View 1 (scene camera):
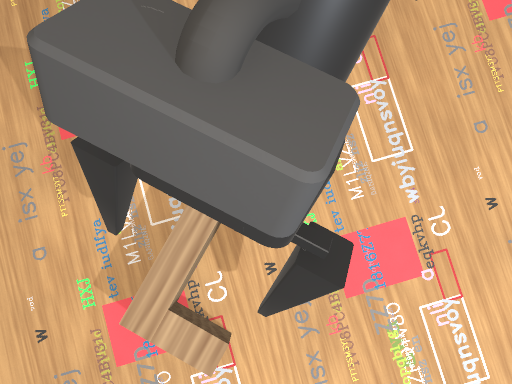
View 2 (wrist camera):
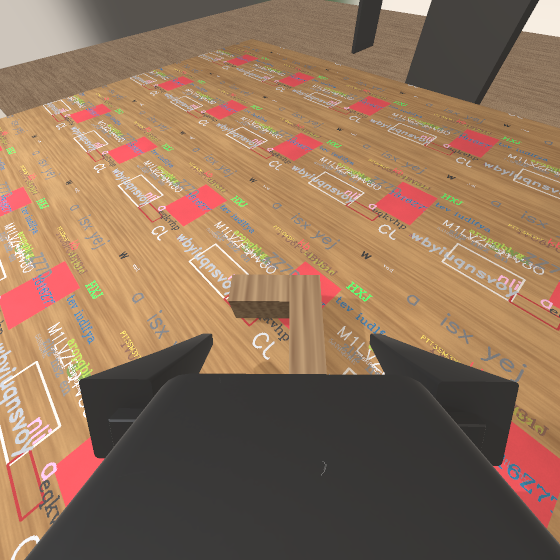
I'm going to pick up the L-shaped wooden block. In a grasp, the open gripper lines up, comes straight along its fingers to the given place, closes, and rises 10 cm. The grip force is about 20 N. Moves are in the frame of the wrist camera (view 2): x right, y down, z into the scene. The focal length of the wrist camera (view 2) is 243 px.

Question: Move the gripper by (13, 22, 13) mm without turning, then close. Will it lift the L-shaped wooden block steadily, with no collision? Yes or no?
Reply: Yes

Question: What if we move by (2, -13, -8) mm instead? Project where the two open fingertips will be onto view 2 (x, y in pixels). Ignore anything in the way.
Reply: (212, 319) and (378, 319)
